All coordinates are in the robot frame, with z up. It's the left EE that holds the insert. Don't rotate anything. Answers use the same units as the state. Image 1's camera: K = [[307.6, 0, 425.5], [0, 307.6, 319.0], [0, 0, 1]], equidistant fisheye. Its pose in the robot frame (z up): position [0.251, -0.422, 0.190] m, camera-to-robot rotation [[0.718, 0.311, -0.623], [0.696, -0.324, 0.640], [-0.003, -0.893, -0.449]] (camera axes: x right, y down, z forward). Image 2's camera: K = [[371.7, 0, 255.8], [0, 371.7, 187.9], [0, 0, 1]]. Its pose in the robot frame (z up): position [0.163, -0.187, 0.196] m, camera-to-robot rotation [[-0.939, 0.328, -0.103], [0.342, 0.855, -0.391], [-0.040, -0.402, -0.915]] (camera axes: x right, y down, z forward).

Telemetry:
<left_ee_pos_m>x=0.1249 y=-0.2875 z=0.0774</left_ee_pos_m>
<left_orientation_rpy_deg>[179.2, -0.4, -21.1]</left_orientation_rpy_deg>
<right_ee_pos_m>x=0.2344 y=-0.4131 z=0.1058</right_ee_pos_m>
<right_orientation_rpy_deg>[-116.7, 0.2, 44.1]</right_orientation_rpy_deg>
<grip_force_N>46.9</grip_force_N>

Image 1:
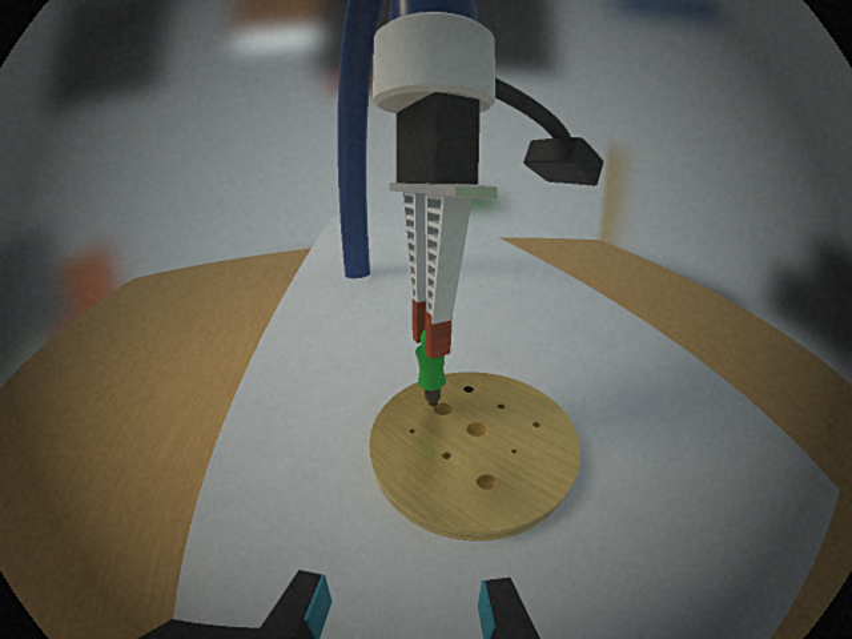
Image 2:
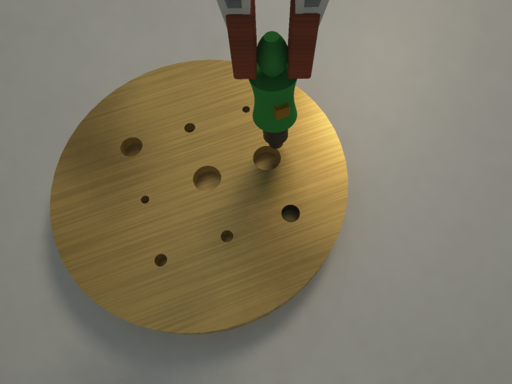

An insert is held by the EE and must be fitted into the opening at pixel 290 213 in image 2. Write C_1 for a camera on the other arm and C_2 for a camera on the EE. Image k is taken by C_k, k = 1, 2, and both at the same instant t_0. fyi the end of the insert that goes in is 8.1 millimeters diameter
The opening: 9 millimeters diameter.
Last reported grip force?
46.9 N

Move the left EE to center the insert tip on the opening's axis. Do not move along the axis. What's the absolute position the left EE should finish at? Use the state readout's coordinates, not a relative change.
x=0.1318 y=-0.2487 z=0.0774
